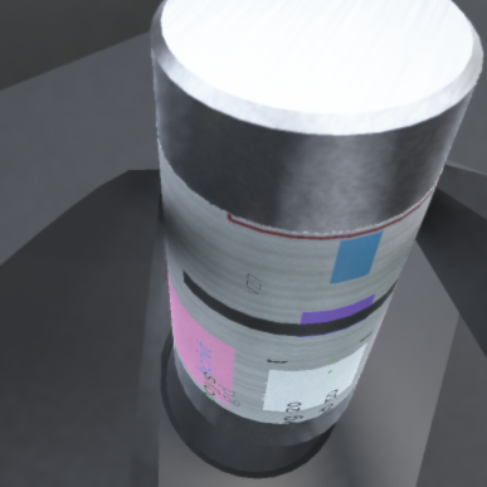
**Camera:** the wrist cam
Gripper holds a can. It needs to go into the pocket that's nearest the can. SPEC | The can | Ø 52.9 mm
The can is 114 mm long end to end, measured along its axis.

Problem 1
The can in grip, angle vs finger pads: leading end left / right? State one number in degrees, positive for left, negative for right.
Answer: 0.0
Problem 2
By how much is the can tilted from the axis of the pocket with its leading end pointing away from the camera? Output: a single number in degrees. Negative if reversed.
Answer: -7.1
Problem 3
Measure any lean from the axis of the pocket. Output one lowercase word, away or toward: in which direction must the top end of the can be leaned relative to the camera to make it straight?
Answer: toward
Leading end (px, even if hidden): [263, 350]
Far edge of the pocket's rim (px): [262, 294]
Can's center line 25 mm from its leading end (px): [269, 305]
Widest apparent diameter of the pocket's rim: 182 px
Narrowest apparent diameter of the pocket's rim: 165 px
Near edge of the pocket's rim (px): [232, 466]
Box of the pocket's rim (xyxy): [166, 292, 334, 469]
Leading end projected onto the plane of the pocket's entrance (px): [259, 372]
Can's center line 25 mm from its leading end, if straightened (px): [269, 316]
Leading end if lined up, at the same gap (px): [252, 350]
